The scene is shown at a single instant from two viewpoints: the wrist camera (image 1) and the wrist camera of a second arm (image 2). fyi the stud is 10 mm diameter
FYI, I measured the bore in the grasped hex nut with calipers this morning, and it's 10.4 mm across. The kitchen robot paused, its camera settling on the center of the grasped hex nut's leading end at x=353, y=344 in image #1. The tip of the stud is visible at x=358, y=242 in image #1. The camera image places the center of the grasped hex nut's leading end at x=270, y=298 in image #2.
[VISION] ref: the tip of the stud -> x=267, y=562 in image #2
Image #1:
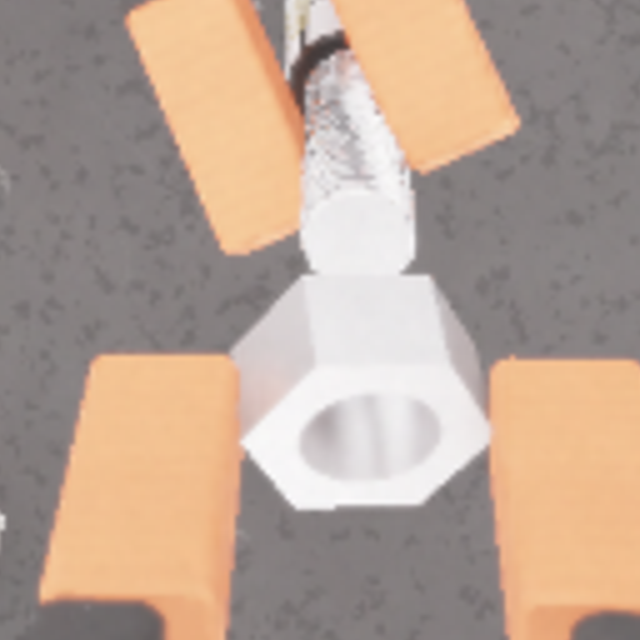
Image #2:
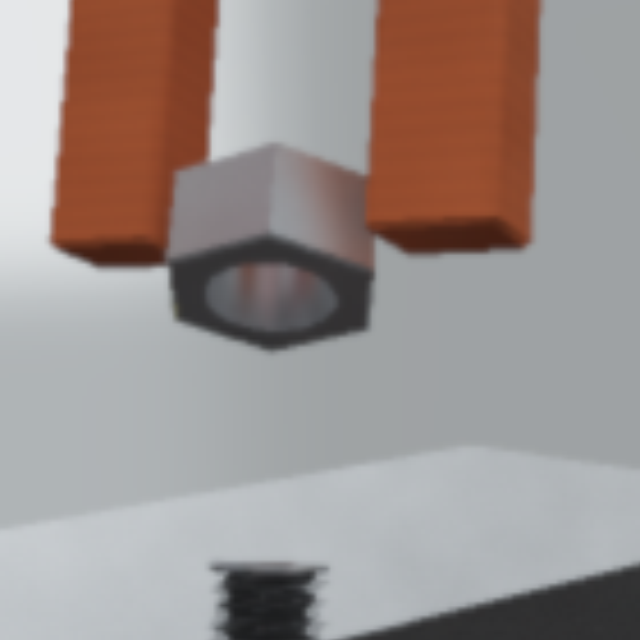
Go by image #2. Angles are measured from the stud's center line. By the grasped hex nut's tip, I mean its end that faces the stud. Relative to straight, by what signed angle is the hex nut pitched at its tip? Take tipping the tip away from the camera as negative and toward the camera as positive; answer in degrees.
+21.5°

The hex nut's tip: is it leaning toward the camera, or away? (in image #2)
toward
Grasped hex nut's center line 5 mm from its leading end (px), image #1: x=362, y=398

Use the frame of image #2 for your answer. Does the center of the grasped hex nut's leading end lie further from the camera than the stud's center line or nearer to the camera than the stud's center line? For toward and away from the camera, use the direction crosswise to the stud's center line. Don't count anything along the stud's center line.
Nearer

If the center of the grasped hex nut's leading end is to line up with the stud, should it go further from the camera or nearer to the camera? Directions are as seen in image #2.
Further
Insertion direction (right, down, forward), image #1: [0.06, -0.30, 0.95]
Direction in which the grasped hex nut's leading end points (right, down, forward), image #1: [-0.07, -0.61, 0.79]
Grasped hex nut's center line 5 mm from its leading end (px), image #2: x=274, y=244
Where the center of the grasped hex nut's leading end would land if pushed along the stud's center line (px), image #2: x=264, y=561
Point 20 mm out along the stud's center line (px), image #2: x=273, y=310
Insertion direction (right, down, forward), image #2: [-0.03, 0.99, -0.12]

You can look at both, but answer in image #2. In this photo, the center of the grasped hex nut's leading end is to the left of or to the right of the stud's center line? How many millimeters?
0 mm
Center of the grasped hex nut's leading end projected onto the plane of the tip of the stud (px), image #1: x=349, y=219

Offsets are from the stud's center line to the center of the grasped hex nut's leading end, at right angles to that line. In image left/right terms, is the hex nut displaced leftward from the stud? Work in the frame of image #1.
Yes

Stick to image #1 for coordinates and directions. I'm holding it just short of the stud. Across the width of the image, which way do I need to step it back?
To the right.
